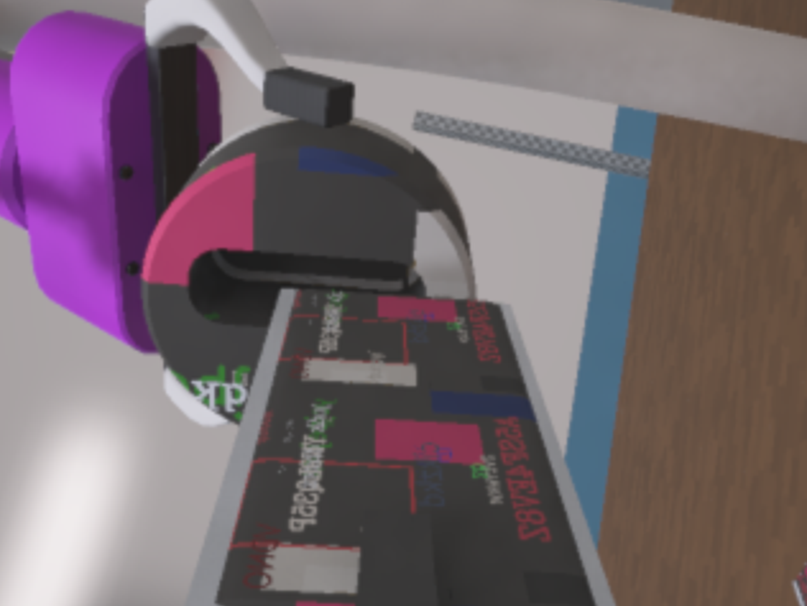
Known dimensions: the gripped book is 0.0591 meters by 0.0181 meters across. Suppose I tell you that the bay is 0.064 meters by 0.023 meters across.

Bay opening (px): (307, 293)
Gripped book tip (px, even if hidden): (396, 325)
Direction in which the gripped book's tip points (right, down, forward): [-0.01, -0.36, 0.93]
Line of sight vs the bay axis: 28.6 deg
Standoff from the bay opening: 11.4 mm
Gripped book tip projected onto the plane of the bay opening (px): (396, 304)
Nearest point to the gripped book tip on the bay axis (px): (301, 314)
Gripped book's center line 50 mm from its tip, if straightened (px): (392, 449)
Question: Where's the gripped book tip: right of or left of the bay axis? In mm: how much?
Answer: Right, 24.2 mm
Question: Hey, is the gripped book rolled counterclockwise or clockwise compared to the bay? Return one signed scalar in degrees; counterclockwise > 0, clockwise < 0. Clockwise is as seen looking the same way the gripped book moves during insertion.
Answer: 0.0
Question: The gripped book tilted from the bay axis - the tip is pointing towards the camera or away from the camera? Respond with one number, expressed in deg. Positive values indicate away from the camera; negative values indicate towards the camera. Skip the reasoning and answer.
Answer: 4.4
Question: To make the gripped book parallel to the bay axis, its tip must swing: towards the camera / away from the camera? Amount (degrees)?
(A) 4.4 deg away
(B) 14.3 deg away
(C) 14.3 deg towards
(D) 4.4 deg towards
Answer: D
